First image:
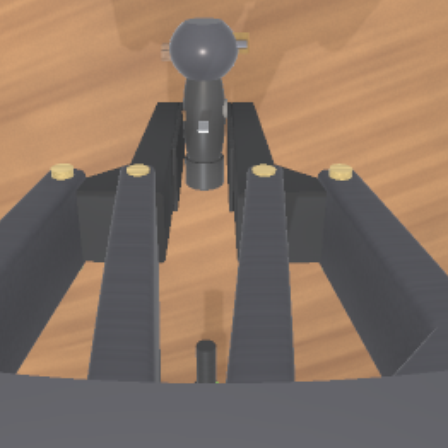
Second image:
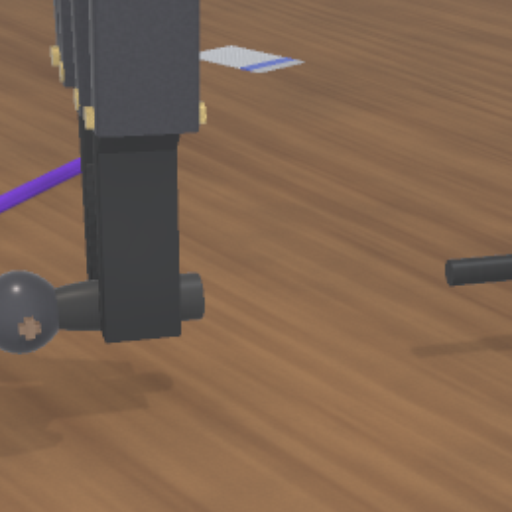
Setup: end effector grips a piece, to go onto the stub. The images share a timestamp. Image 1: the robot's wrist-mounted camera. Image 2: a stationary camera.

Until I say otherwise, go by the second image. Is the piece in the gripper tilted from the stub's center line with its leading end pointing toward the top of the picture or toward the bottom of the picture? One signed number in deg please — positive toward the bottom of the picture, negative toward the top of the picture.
0
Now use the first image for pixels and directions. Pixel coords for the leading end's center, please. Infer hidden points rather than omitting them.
[204, 182]
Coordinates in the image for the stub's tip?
[206, 345]
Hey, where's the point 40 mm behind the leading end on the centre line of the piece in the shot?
[203, 43]
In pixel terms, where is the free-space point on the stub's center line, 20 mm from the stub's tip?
[205, 297]
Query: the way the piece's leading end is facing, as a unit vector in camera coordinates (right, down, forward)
[0.00, 0.96, 0.30]
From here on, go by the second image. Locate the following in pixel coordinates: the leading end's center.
[200, 295]
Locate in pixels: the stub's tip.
[449, 273]
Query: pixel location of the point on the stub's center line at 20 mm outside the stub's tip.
[369, 280]
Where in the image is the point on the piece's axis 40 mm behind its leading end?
[12, 312]
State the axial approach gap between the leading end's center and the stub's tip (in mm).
59.5 mm
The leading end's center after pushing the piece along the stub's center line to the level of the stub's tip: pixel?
[449, 273]
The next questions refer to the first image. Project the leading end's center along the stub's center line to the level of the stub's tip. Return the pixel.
[206, 345]
